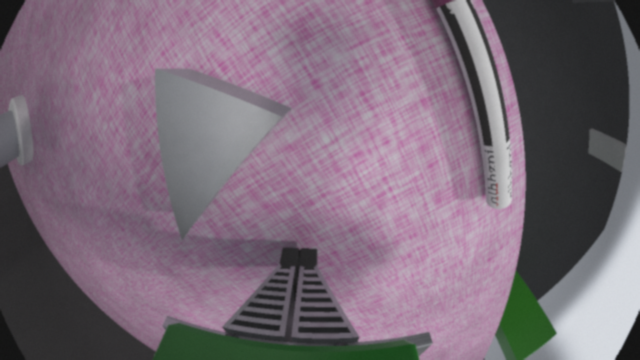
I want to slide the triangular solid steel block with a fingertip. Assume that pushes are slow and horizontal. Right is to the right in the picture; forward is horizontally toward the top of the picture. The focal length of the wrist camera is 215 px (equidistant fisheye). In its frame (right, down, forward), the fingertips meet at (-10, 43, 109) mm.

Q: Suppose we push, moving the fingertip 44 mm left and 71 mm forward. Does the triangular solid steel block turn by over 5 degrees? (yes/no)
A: yes
